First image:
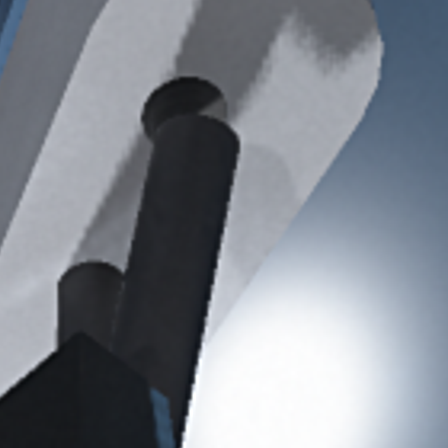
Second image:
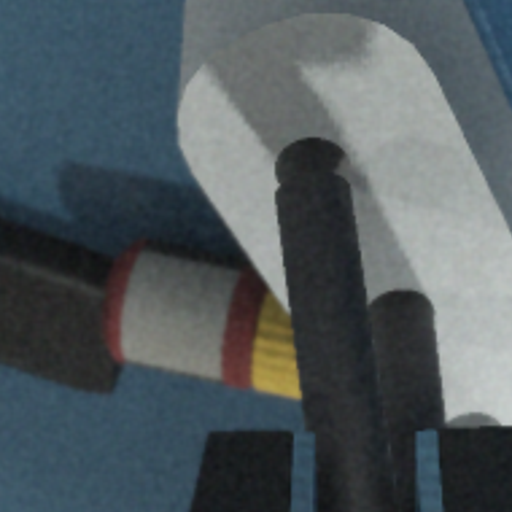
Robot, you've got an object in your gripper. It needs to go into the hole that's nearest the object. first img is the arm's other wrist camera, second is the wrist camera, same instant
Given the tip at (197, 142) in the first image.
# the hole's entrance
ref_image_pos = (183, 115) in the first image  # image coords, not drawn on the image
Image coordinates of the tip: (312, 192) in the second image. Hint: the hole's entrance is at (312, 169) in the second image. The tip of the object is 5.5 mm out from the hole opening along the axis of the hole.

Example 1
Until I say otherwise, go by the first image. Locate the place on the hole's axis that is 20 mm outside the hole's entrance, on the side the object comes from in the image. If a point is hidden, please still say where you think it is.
(194, 261)
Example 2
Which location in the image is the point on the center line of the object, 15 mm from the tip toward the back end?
(166, 290)
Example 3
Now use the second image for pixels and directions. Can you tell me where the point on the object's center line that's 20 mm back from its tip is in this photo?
(338, 375)
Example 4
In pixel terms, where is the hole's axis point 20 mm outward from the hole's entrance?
(317, 301)
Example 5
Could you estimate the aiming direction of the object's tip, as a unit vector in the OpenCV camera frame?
[-0.13, -0.94, 0.33]
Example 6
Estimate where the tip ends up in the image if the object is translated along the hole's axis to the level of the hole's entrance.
(311, 159)
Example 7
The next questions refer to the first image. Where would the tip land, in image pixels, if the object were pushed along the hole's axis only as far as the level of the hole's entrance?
(194, 106)
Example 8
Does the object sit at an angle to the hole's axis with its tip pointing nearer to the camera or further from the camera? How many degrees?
Nearer, 17°
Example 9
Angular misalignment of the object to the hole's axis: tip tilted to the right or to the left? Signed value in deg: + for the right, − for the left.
14
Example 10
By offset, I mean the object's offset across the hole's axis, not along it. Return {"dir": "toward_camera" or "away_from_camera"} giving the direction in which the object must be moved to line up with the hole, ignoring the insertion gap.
{"dir": "away_from_camera"}
